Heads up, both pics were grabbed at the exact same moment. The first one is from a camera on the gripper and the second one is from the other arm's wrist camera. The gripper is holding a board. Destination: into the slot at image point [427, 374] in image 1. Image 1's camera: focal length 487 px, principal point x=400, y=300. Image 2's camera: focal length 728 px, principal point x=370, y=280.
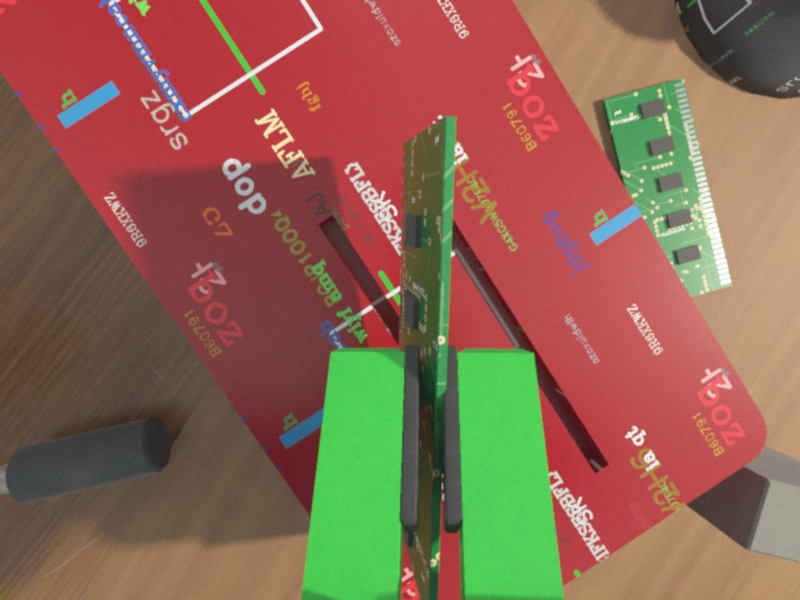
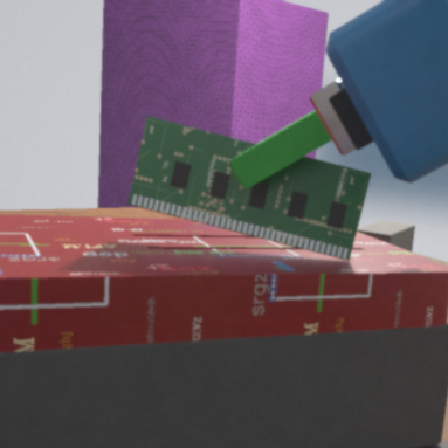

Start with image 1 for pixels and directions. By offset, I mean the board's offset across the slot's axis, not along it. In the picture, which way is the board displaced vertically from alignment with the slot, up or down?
Up

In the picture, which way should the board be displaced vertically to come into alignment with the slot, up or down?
Down

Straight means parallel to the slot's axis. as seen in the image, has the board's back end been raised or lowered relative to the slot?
it's been lowered.

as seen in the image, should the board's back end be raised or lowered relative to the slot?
it should be raised.

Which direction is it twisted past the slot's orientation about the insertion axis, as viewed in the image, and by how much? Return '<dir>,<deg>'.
clockwise,33

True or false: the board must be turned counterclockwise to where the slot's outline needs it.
True

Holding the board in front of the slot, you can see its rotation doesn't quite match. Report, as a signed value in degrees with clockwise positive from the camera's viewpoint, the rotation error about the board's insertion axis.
+33 degrees

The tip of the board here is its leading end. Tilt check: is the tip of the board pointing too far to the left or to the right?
left

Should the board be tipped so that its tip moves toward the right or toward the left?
Its tip should move toward the right.

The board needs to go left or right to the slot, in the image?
Right

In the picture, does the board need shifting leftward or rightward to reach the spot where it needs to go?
It needs shifting rightward.

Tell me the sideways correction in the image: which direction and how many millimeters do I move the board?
Right, 6 mm
